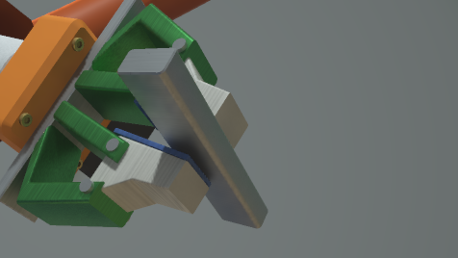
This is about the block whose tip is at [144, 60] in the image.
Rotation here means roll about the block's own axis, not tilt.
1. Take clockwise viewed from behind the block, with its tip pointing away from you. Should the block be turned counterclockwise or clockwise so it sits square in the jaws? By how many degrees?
Counterclockwise, 9.4°
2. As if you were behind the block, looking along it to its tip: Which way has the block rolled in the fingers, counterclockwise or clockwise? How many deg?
Clockwise, 9.4°
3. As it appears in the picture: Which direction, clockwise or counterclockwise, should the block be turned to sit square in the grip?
Clockwise
